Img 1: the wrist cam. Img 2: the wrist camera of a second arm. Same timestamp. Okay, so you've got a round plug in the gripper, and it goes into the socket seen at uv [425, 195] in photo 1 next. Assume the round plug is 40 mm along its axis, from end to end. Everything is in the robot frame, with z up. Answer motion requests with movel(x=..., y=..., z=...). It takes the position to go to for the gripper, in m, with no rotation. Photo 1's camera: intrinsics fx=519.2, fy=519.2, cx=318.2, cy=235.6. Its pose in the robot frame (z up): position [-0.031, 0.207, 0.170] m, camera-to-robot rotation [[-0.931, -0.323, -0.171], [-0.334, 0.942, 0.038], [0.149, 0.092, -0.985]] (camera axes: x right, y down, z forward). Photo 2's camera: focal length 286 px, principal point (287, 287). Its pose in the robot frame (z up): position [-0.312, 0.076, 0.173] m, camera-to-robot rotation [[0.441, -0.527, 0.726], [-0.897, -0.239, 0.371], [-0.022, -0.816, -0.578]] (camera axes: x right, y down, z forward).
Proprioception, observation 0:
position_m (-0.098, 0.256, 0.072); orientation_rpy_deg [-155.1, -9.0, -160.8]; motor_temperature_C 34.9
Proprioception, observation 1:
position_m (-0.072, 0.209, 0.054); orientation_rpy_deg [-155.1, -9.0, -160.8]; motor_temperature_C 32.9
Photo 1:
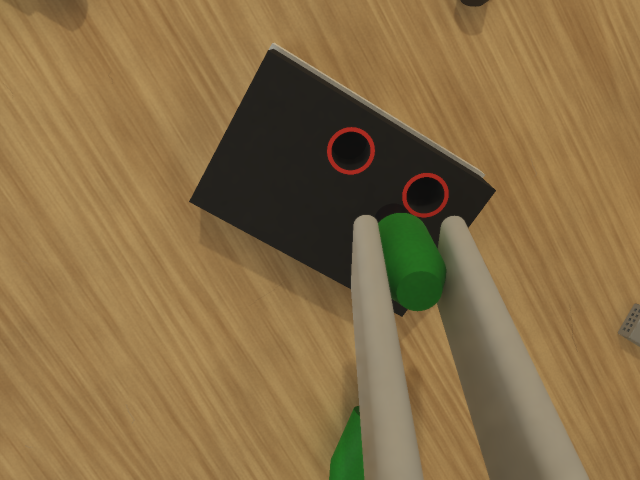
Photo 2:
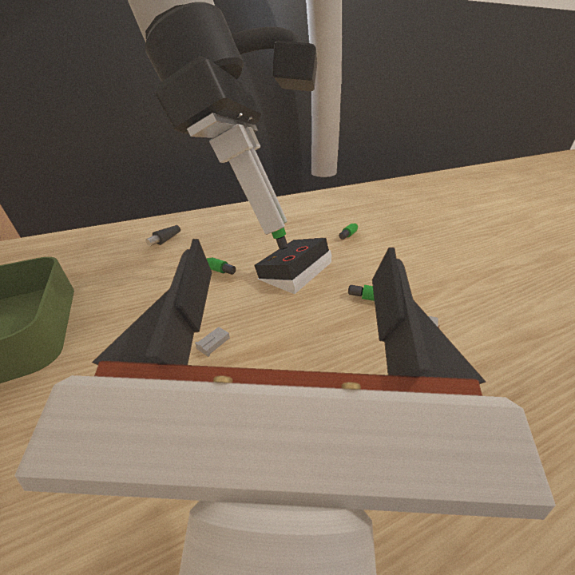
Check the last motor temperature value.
32.9 C
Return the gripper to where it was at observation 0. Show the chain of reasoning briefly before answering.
Now at (-0.072, 0.209, 0.054)
Move by (-0.026, 0.047, 0.018)
x: -0.072 - 0.026 = -0.098
y: 0.209 + 0.047 = 0.256
z: 0.054 + 0.018 = 0.072
Answer: movel(x=-0.098, y=0.256, z=0.072)
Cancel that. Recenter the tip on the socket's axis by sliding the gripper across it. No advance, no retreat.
movel(x=-0.080, y=0.202, z=0.057)
